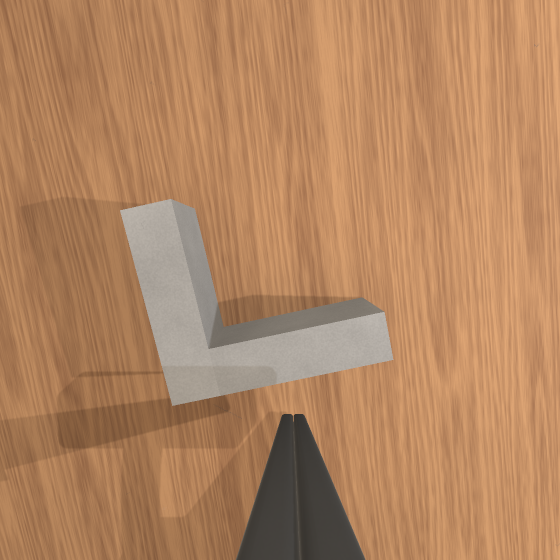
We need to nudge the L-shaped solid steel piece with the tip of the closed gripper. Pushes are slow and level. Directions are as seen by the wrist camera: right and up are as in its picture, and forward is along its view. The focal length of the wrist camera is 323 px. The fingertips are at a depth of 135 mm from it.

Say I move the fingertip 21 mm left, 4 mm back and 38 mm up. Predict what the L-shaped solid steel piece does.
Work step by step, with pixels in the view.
The push goes from [293, 421] to [242, 333].
In the view, it goes mostly up.
The center of mass is at [238, 319].
The push's line passes through the center of mass.
Pushing up, through the center of mass, slides it with almost no turn.
Answer: It slides along with almost no turn.

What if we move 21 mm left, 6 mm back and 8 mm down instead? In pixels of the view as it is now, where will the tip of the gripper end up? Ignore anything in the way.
[241, 447]

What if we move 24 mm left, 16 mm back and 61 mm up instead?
[229, 273]

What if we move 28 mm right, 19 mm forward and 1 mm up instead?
[349, 401]

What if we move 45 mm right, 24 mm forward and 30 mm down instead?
[381, 459]
